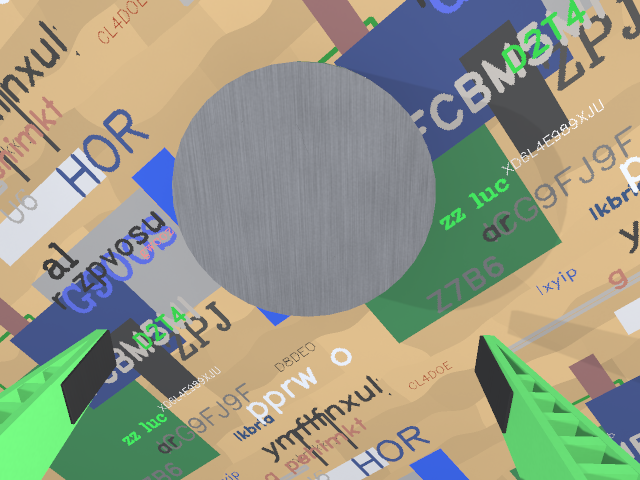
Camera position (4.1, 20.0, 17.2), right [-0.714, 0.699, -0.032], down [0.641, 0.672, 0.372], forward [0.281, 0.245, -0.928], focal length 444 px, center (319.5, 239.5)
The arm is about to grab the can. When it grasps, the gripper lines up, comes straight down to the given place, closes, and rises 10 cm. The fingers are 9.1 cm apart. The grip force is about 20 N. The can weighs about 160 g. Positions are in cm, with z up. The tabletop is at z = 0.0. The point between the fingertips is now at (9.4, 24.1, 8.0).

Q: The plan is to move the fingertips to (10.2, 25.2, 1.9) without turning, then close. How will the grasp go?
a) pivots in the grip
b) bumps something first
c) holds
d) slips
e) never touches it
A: d

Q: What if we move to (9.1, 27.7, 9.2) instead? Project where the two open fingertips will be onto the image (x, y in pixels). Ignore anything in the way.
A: (214, 459) and (592, 467)

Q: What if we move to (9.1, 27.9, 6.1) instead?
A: (247, 379) and (544, 384)

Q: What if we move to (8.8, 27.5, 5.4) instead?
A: (248, 352) and (534, 357)

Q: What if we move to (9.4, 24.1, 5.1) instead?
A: (156, 292) and (448, 295)

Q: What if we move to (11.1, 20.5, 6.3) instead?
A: (2, 266) and (327, 269)
